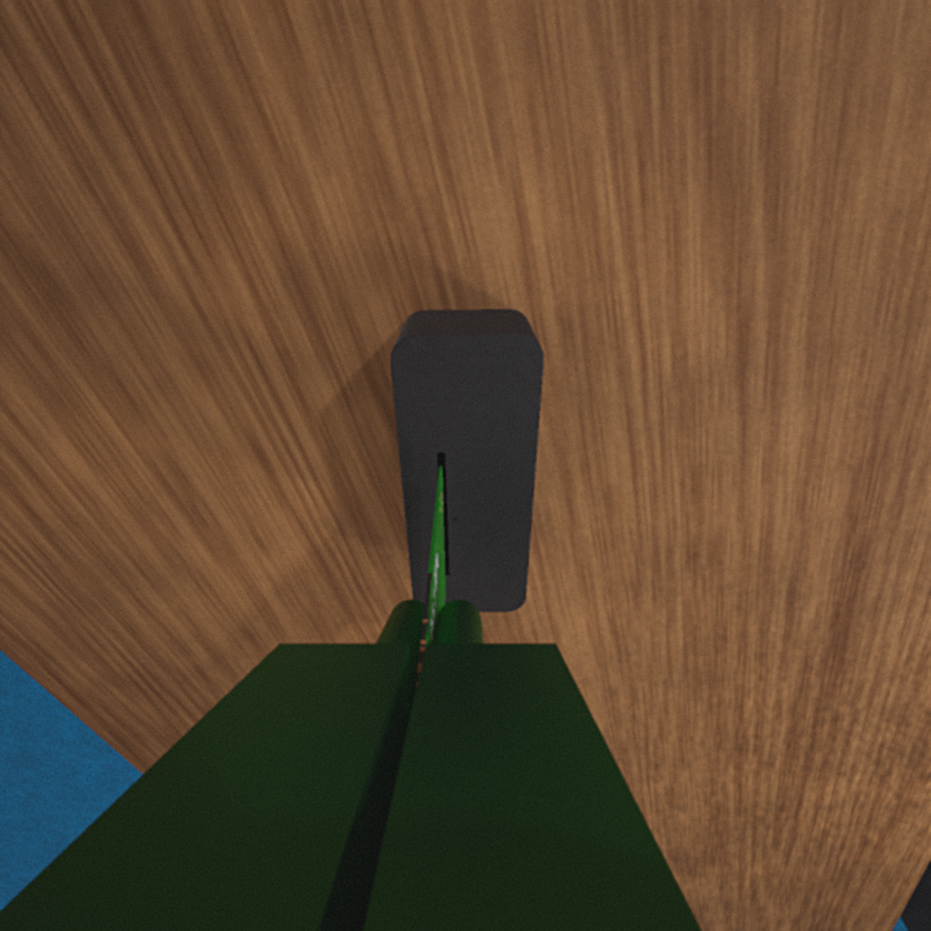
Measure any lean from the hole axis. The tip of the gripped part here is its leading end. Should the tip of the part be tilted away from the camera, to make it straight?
No

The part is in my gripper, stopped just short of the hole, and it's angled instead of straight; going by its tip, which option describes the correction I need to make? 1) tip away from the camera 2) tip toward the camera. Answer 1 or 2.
2
